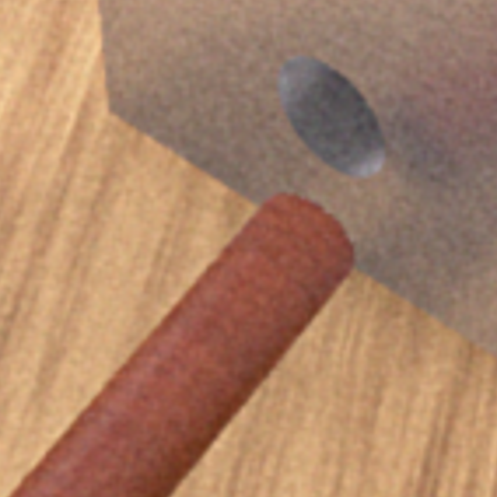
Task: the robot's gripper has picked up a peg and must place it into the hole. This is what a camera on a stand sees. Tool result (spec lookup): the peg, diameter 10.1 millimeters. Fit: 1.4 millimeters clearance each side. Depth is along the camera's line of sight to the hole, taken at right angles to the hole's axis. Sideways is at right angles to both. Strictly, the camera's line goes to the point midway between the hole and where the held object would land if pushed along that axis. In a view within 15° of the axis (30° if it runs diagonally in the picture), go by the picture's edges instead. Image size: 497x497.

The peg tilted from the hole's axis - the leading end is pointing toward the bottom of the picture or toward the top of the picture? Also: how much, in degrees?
7 deg up
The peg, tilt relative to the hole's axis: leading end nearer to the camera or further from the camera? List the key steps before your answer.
If it were straight, the peg would be seen about 60° from end-on
It's seen about 56° from end-on
Its back end leans 60 - 56 = 4° nearer to the camera, so its leading end points further from the camera
So: Further
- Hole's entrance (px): (330, 117)
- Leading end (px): (310, 234)
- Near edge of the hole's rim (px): (359, 91)
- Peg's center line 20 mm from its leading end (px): (181, 388)
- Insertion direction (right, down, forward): [0.60, -0.45, 0.66]
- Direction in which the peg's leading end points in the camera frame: [0.47, -0.51, 0.72]
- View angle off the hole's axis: 59 deg
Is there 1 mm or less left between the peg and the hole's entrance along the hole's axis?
No
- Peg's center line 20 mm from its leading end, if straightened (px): (152, 372)
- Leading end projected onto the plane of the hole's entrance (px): (361, 189)
